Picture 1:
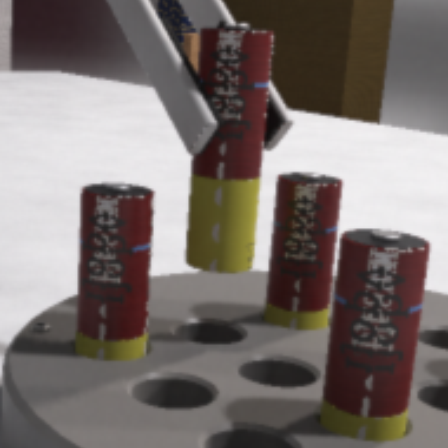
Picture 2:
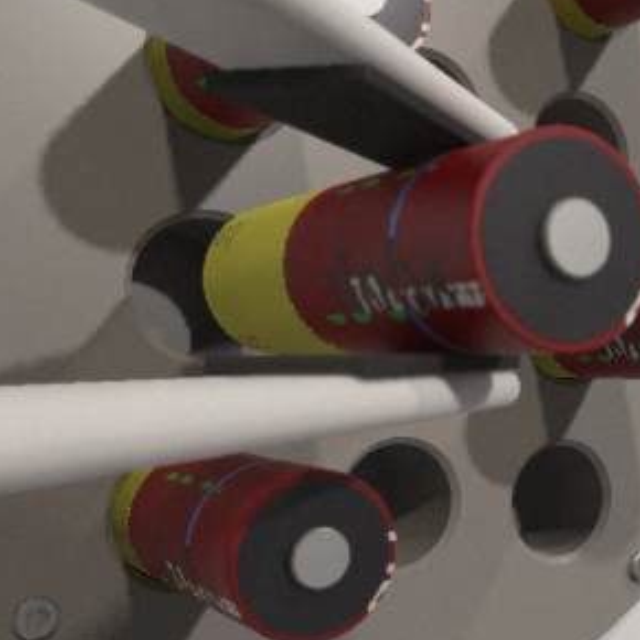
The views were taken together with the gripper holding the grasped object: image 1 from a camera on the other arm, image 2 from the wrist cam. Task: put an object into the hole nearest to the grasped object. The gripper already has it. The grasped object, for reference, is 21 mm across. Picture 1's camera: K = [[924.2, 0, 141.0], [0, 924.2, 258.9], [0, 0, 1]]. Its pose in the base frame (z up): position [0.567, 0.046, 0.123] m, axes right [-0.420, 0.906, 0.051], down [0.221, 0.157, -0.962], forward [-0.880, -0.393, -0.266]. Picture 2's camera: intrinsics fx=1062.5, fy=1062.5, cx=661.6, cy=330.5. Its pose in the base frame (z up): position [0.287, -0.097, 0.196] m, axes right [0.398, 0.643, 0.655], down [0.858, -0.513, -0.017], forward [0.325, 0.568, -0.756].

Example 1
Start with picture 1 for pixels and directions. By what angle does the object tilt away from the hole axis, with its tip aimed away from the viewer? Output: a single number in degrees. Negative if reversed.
0
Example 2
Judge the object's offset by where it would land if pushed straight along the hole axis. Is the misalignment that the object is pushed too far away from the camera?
No
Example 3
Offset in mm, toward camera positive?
1.8 mm
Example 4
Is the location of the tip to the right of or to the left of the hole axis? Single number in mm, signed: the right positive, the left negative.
1.5
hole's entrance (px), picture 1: (208, 330)
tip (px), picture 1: (218, 264)
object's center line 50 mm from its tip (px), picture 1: (231, 99)
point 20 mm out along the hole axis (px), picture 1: (213, 269)
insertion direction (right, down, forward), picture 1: [-0.05, 0.96, 0.27]
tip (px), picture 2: (279, 280)
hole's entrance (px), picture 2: (209, 287)
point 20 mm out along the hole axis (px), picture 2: (256, 280)
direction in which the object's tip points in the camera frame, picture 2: [-0.65, 0.02, 0.76]
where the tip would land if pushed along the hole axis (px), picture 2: (224, 287)
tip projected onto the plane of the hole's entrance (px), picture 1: (213, 333)
